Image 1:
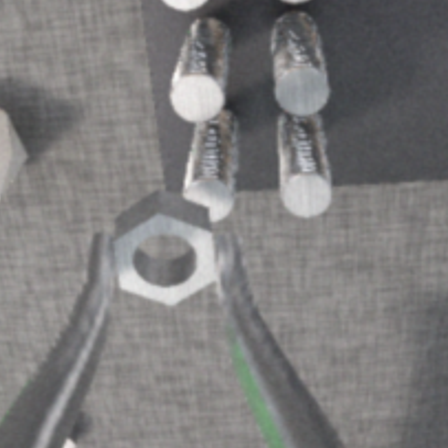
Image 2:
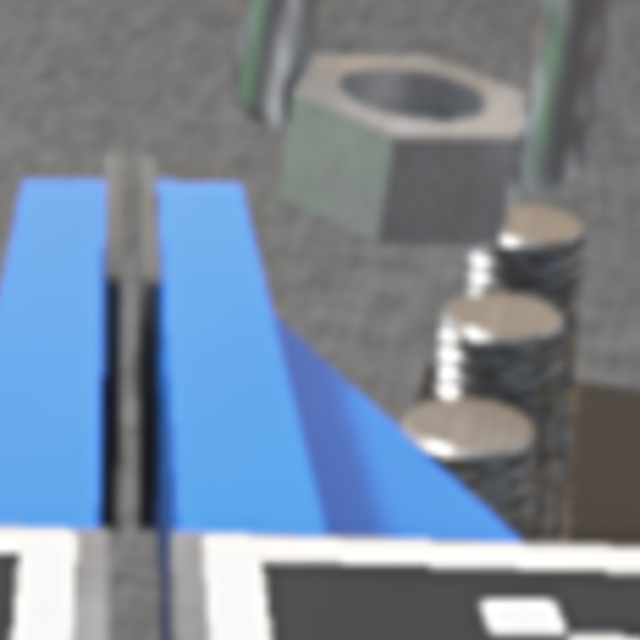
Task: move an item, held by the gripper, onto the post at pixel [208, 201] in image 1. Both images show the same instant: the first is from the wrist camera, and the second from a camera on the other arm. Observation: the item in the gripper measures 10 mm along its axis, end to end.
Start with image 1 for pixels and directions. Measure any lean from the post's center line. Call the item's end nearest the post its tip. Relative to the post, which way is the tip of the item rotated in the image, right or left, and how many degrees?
Left, 6 degrees
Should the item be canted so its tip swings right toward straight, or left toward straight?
Right
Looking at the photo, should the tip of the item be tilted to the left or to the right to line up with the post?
To the right.
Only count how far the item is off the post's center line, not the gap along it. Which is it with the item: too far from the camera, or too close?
Too close to the camera, 1 mm.
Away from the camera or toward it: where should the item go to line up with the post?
Away from it
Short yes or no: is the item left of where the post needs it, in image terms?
Yes
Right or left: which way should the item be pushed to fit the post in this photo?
It should be pushed to the right.
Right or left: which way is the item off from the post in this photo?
It's off to the left.
